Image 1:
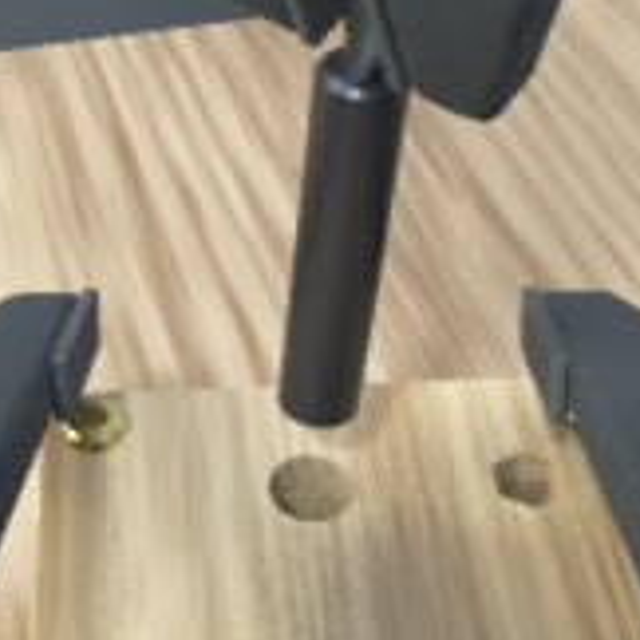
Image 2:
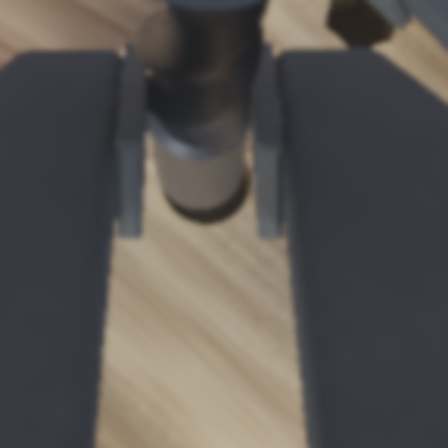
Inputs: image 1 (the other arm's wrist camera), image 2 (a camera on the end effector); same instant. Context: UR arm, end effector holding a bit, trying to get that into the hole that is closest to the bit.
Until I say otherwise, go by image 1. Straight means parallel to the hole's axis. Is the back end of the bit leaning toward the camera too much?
No
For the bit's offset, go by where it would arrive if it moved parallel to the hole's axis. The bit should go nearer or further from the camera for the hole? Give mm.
Nearer, 0.8 mm.
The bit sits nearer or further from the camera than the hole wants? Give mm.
Further, 0.8 mm.
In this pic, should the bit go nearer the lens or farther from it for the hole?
Nearer
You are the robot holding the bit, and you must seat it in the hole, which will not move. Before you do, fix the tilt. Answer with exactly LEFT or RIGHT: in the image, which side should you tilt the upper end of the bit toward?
LEFT
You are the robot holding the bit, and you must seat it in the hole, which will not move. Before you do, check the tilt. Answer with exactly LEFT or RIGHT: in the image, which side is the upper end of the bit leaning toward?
RIGHT
